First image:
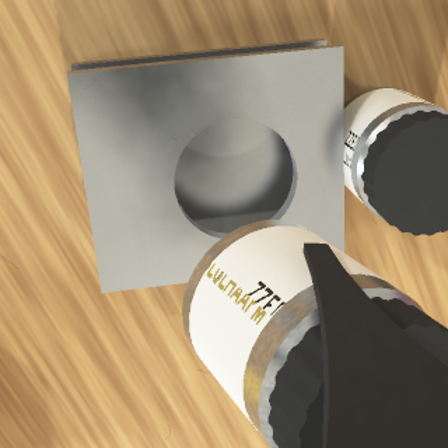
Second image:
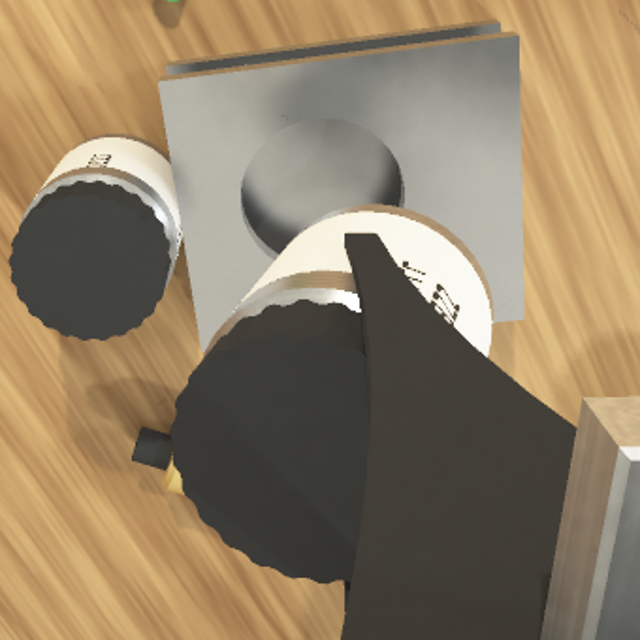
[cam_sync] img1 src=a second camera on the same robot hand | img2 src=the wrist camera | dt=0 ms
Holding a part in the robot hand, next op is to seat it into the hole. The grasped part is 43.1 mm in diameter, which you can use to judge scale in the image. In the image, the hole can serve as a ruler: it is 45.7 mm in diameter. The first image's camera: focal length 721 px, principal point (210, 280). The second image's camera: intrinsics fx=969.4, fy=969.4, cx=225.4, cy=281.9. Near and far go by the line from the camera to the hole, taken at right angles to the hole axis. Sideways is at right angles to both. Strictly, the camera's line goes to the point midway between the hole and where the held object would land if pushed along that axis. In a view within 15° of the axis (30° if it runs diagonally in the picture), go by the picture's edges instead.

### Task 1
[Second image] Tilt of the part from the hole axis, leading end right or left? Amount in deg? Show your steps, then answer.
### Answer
Leading end at (380, 307)
50 mm back along its center line: (316, 436)
If it were straight, that would be at (415, 449)
The difference has a component of 94.5 px left
At about 6.78 px/mm, that's 94.5 / 6.78 = 13.9 mm
Its back end leans asin(13.9 / 50) = 16° that way, so its leading end points right
=> Right, 16°
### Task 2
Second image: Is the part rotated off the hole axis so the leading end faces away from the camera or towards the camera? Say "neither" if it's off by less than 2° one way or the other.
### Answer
Away
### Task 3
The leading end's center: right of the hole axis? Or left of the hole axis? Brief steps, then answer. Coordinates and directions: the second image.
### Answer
Leading end at (380, 307), hole at (322, 198)
Gap along the axis ≈ 85.9 mm
Pushed straight in, it lands at (348, 177)
Its miss has a component of 29.6 px right
Scale that way ≈ 3.63 px/mm
Offset = 29.6 / 3.63 = 8.2 mm
=> Right
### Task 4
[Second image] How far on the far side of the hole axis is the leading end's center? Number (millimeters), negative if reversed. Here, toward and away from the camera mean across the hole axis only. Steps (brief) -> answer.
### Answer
The second image: leading end at (380, 307), hole at (322, 198)
The first image: leading end at (256, 295), hole at (236, 181)
Let g be the gap along the axis, d the offset away from the second image's camera, and s the offset to the right in the second image
s ≈ 8.2 mm
In the second image it looks 22.6 mm out along the axis: 0.32 g + 0.95 d - 0.04 s = 22.6
In the first image it looks 28.5 mm out along the axis: 0.31 g - 0.91 d - 0.28 s = 28.5
Solving: g = 85.6 mm, d = -4.7 mm
=> -4.7
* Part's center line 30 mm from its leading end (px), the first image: (316, 350)
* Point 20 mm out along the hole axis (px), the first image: (244, 197)
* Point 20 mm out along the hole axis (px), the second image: (325, 223)
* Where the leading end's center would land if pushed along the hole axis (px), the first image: (216, 197)
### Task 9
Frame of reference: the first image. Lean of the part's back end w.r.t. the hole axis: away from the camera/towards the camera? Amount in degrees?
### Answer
Away, 8°
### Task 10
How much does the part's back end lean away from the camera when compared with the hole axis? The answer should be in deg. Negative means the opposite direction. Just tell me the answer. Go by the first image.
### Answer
8
